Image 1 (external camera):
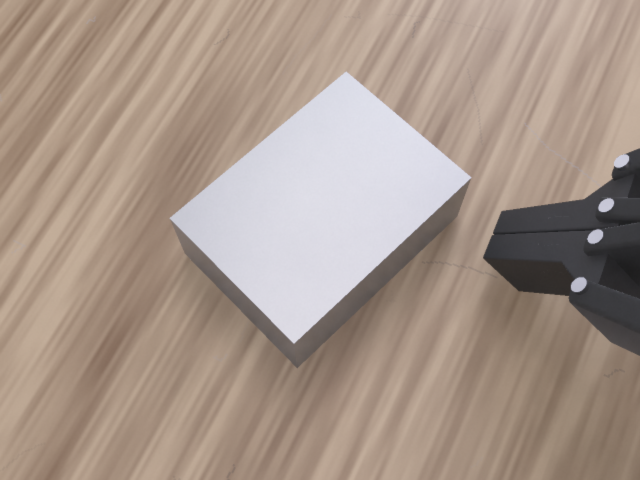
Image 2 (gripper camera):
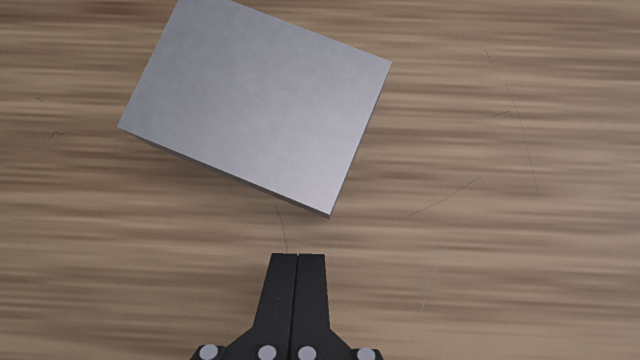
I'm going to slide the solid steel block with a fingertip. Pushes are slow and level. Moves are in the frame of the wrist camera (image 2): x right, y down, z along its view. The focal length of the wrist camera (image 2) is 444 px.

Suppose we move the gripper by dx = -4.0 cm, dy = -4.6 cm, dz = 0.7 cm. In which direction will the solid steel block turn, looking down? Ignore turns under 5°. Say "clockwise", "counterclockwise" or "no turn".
clockwise

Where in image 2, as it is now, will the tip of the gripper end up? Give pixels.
[190, 144]

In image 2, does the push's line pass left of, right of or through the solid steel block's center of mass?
Left of it
